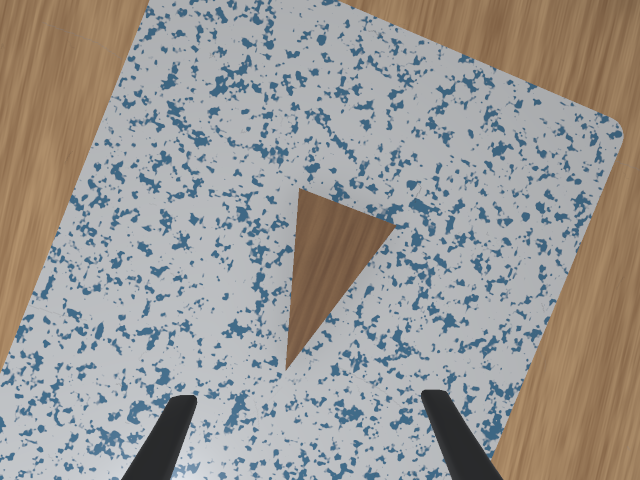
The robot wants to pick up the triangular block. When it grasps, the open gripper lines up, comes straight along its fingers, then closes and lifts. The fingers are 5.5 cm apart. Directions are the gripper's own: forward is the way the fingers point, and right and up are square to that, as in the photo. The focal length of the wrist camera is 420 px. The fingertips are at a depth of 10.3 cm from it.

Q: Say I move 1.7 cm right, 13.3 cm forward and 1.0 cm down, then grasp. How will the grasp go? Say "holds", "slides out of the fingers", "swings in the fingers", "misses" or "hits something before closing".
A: holds
